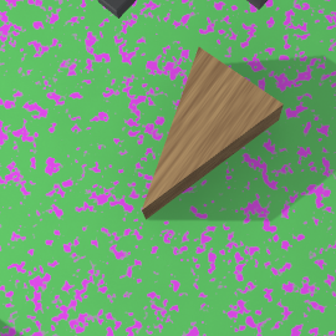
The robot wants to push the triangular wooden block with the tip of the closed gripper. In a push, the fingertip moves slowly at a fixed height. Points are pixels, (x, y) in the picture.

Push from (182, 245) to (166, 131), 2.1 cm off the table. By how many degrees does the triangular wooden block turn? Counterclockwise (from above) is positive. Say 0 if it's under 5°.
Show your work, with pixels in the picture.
In the picture, it goes mostly up.
The center of mass is at (208, 126).
The push's line passes left of the center of mass.
Pushing up, left of the center of mass, turns it clockwise.
Answer: -50
